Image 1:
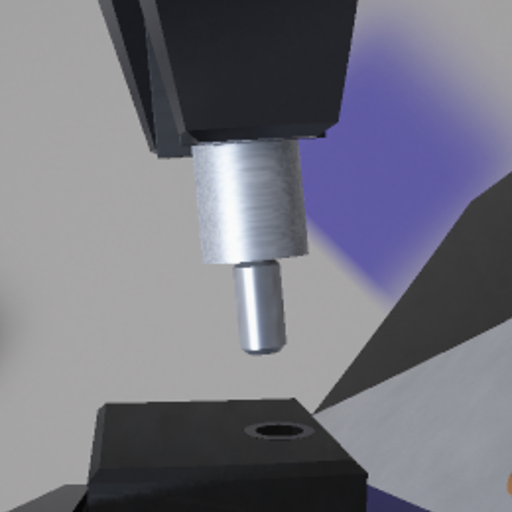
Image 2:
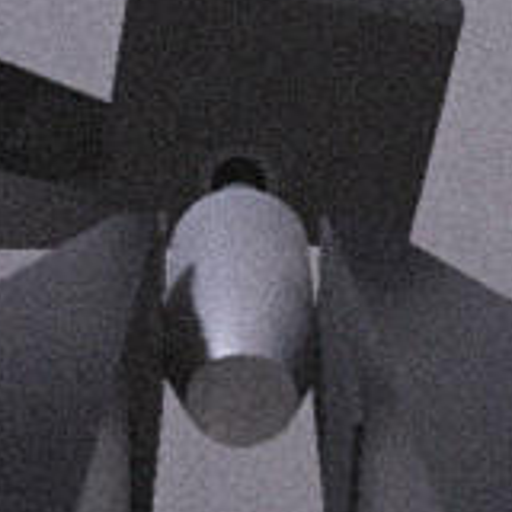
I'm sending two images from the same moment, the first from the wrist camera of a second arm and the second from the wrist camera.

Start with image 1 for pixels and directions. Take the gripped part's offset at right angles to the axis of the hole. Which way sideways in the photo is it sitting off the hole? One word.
left

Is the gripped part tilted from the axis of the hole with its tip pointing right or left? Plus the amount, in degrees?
right, 5 deg

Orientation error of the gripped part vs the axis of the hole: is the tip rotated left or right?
right
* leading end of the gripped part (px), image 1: (263, 352)
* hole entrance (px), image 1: (279, 430)
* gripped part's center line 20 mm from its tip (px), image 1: (248, 181)
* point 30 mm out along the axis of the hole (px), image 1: (279, 176)
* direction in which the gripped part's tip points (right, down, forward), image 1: [0.09, 0.99, 0.09]
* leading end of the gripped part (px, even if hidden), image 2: (239, 206)
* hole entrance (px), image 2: (238, 181)
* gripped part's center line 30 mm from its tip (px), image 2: (241, 350)
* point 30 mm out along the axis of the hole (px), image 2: (229, 333)
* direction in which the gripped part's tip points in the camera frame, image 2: [0.02, -0.16, 0.99]
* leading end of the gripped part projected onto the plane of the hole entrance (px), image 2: (241, 165)
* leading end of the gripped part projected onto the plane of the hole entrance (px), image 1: (263, 431)
